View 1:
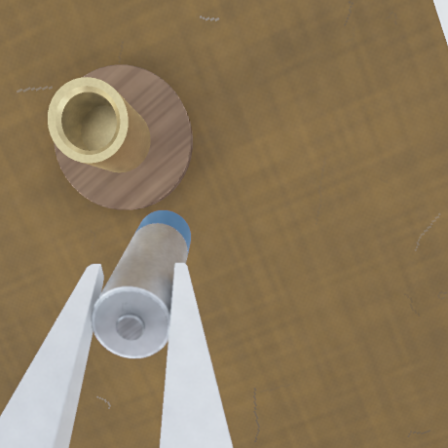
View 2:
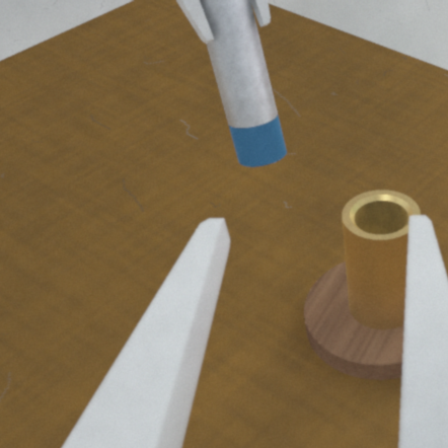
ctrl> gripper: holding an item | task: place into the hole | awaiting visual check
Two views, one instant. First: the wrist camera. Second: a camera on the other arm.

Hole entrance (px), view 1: (87, 120)
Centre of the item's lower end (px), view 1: (164, 235)
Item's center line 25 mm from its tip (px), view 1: (151, 270)
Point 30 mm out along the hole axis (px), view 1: (46, 95)
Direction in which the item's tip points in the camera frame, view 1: [0.04, -0.43, 0.90]
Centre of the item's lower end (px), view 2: (263, 157)
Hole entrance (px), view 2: (381, 214)
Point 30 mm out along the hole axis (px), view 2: (378, 126)
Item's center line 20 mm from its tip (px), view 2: (246, 92)
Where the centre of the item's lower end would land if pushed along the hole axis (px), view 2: (266, 181)
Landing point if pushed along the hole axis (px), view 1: (168, 234)

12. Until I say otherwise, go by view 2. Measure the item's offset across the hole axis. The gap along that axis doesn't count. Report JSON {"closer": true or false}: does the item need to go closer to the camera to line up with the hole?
{"closer": true}

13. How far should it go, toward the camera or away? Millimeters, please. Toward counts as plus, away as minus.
+20 mm

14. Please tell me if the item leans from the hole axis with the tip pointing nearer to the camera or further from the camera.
Nearer

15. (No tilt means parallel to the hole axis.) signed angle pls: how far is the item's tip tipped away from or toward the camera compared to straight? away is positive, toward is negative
-13°

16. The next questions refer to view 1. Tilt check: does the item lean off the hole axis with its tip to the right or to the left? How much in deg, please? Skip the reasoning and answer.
1 degree left

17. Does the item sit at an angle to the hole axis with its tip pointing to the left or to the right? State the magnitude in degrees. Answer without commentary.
1 degree left
